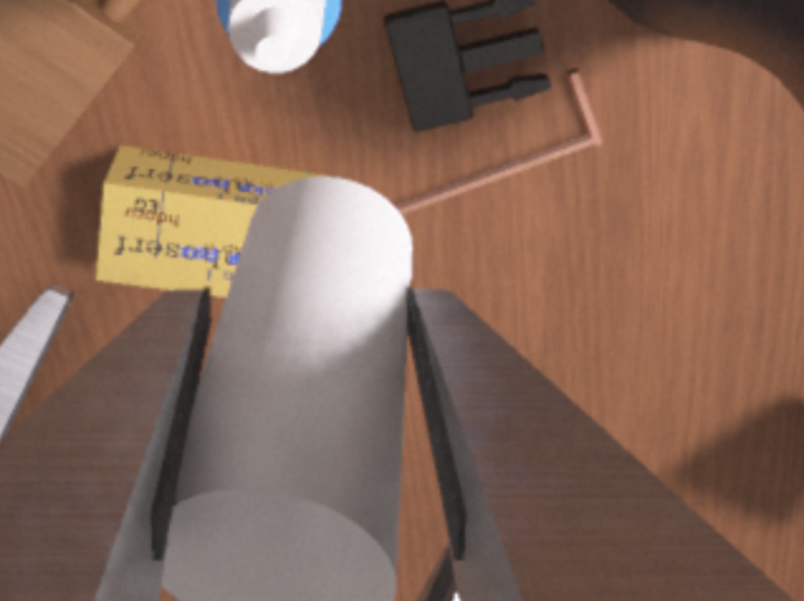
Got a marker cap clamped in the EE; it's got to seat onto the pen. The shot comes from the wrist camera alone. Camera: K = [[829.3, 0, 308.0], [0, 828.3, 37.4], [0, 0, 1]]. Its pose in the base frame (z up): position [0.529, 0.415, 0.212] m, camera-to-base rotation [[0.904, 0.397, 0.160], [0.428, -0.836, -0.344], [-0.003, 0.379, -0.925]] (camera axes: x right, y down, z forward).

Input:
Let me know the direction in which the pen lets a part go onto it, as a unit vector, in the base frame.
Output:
[0.00, 0.00, -1.00]

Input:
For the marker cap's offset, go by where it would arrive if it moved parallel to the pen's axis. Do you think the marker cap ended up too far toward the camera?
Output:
No

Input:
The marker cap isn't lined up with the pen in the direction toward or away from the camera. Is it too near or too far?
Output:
Too far

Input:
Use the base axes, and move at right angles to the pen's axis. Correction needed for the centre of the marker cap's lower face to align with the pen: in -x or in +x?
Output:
-x

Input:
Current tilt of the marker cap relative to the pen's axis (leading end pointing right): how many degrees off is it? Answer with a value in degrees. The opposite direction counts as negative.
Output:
+7.7

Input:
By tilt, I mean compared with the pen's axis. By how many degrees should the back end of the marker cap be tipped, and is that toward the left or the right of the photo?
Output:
7.7°, toward the right.

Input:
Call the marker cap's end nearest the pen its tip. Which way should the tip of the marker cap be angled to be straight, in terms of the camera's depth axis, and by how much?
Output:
Away from the camera, 5.0°

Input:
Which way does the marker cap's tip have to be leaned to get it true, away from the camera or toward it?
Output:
Away

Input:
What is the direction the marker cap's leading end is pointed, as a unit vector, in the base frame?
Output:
[0.09, 0.13, -0.99]

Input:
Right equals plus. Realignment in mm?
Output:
-8.5 mm

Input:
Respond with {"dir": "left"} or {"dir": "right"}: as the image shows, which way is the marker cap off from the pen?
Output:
{"dir": "right"}

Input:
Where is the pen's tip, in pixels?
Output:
(272, 52)

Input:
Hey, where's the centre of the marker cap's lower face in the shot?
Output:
(329, 242)

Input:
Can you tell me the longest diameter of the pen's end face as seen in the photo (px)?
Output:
32 px

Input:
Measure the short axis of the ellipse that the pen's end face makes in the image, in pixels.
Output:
30 px

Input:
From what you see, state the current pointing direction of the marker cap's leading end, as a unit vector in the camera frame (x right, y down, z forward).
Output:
[0.14, -0.45, 0.88]

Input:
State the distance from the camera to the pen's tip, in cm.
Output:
12.2 cm

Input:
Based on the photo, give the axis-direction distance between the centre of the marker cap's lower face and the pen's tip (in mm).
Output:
23.3 mm

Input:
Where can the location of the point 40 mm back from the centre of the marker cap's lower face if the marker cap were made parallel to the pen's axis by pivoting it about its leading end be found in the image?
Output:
(338, 529)

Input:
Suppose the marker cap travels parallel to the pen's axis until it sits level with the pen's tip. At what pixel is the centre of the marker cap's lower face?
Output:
(326, 151)
